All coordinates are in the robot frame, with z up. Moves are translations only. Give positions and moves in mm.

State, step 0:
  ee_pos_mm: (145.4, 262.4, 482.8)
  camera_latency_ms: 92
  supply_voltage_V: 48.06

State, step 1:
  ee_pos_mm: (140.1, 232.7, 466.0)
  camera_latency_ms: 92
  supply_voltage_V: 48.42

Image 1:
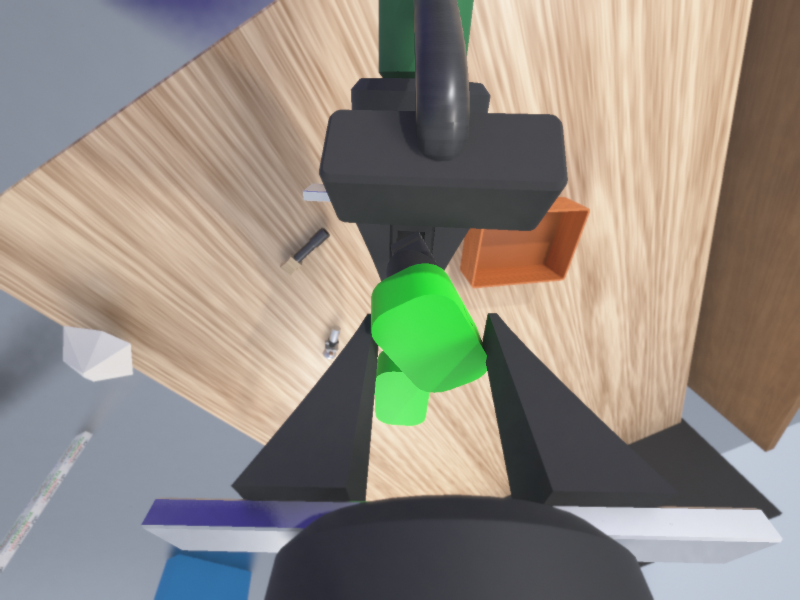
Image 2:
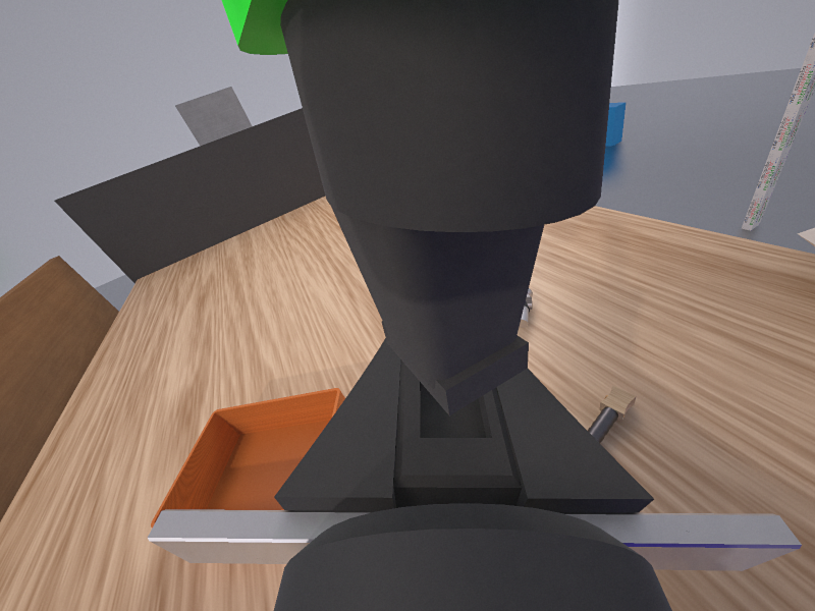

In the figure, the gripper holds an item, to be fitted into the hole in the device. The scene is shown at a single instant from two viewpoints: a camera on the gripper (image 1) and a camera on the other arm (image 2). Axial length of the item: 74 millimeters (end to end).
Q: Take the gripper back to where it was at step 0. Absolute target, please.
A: (145.4, 262.4, 482.8)
